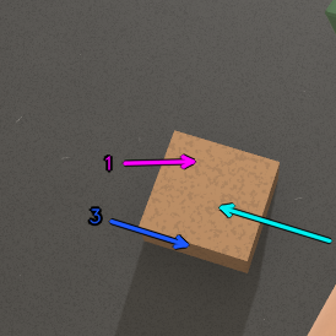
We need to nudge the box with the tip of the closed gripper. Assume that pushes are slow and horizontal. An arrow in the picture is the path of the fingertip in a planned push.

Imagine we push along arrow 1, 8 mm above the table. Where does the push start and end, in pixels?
From [125, 163] to [192, 161]

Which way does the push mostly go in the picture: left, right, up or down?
right

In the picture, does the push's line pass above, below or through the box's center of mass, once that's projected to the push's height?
Above it

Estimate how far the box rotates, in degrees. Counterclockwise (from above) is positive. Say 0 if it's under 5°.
-18
